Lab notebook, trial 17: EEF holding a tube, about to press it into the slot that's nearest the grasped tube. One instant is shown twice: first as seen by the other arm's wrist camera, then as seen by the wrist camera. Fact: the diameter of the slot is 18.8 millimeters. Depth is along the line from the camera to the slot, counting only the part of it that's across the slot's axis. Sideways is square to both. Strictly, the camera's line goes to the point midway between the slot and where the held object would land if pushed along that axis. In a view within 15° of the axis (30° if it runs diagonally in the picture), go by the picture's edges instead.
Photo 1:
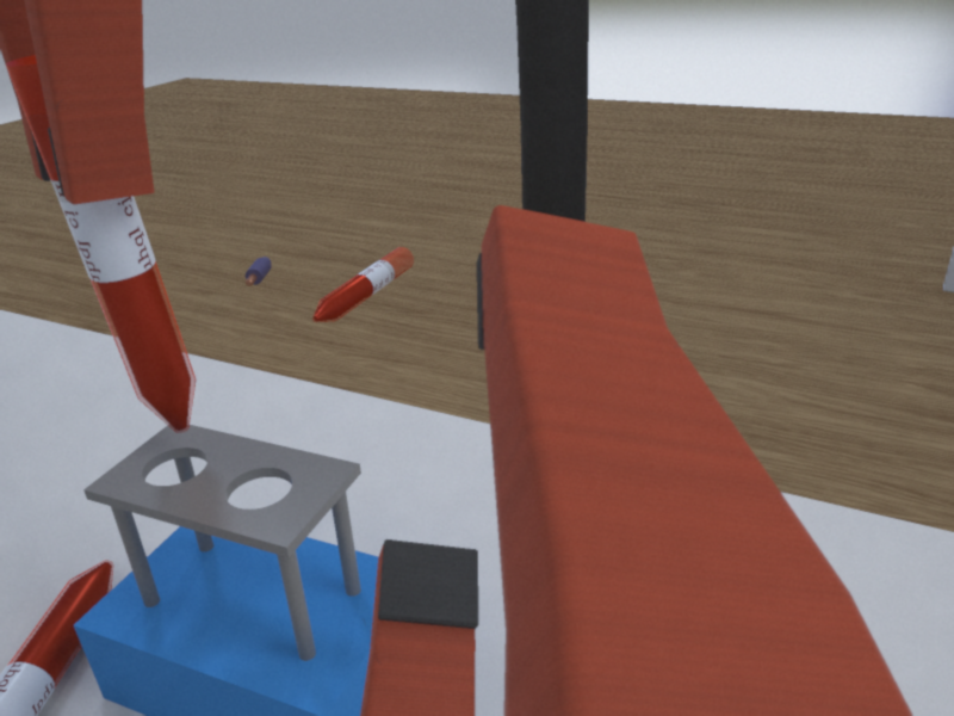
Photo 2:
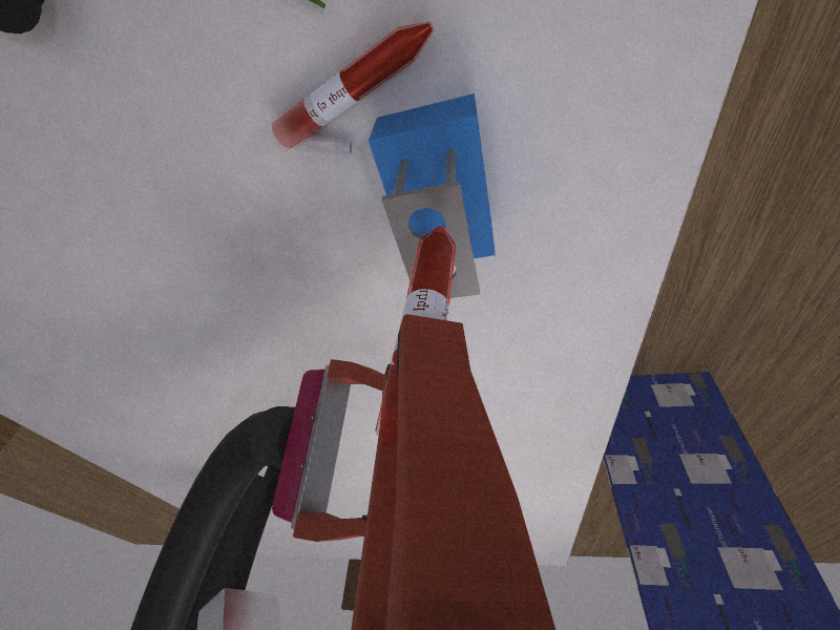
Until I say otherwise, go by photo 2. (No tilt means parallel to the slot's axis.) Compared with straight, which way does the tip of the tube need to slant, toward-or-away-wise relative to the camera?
Toward the camera
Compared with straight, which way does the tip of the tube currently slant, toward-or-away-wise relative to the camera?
Away from the camera
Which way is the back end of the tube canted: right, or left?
It's canted left.
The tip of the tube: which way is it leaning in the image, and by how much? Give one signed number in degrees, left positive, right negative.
-3.9°
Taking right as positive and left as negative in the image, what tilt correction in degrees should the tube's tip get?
-3.9°
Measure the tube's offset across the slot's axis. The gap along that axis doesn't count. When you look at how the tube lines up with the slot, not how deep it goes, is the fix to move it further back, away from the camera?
Yes
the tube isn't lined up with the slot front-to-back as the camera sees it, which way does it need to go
back, away from the camera
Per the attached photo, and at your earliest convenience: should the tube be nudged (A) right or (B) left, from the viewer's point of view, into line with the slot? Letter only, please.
B
